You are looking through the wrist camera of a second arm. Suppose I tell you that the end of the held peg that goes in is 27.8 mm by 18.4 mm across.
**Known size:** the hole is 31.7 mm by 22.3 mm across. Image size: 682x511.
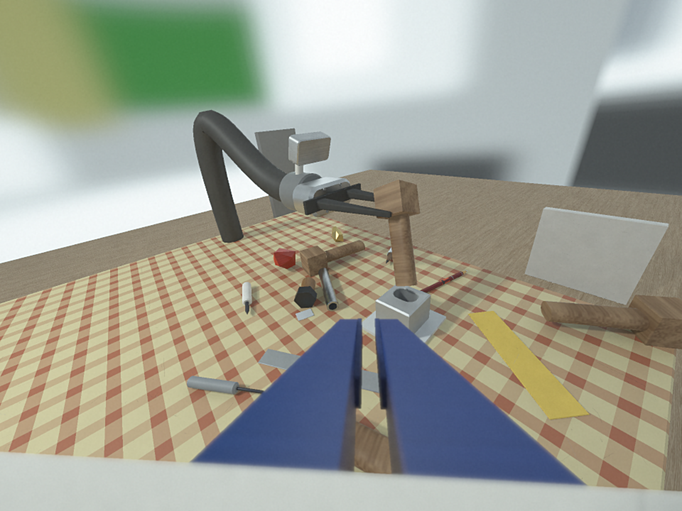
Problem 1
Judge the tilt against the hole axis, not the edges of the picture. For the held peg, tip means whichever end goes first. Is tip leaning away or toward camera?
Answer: toward

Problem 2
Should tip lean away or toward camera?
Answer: away

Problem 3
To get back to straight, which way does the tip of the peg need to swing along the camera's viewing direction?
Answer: Away from the camera

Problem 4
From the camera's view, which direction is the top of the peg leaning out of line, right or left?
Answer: Left

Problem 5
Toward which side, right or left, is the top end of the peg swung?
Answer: left
